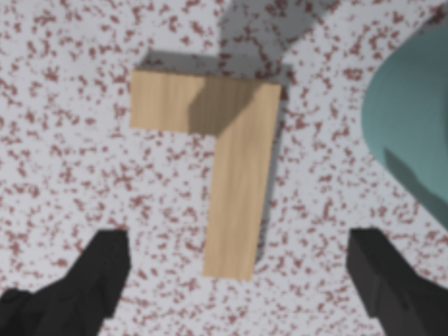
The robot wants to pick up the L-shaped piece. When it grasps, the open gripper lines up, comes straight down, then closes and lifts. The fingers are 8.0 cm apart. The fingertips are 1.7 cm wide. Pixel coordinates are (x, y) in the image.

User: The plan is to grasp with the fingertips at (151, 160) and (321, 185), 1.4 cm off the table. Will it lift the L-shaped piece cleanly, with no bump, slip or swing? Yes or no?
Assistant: No
